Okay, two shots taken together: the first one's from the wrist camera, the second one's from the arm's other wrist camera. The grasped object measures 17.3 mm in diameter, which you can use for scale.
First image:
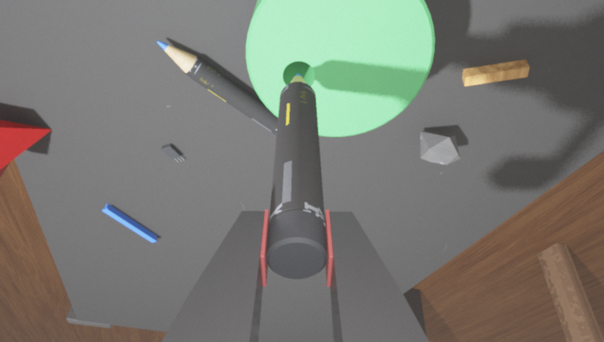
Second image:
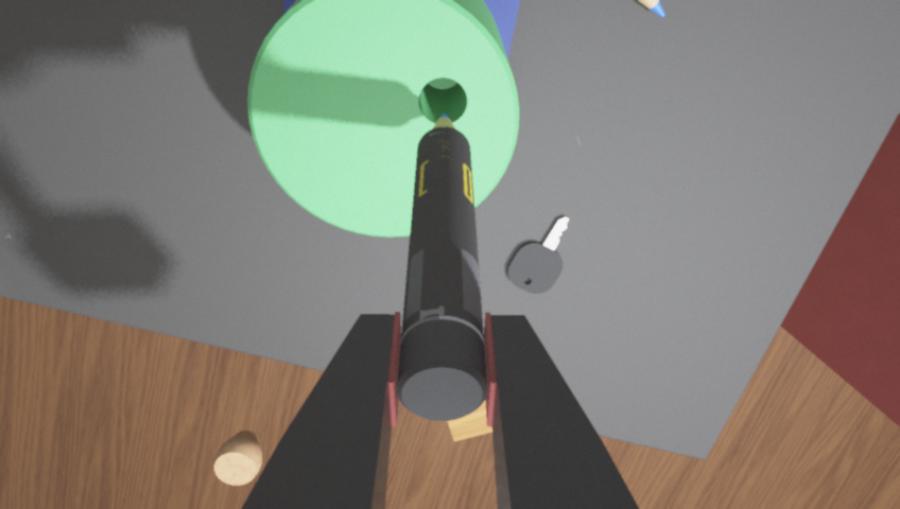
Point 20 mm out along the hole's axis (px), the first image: (298, 94)
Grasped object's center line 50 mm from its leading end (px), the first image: (297, 122)
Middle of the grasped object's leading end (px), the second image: (444, 115)
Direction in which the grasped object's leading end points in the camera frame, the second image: [0.00, -0.60, 0.80]
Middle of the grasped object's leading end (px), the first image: (298, 74)
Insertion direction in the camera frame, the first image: [0.01, -0.63, 0.78]
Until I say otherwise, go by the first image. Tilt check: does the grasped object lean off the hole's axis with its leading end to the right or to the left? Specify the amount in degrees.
Left, 1°
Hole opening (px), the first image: (298, 76)
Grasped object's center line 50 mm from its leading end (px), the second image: (443, 187)
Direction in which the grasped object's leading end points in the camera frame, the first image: [0.00, -0.60, 0.80]
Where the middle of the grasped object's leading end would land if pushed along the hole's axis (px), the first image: (298, 70)
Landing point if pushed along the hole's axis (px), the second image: (444, 110)
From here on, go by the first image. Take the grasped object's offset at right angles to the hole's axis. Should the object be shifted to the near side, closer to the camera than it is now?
No
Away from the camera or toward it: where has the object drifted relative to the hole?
Toward it
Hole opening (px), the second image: (443, 101)
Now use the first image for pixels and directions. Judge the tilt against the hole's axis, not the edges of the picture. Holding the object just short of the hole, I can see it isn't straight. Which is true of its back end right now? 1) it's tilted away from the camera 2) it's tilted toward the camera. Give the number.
2
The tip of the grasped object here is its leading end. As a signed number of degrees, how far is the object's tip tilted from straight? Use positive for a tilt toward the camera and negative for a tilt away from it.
-2°
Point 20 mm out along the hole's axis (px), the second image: (443, 123)
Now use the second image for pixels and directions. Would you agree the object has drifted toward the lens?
No
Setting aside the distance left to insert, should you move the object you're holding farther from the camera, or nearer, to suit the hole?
Nearer
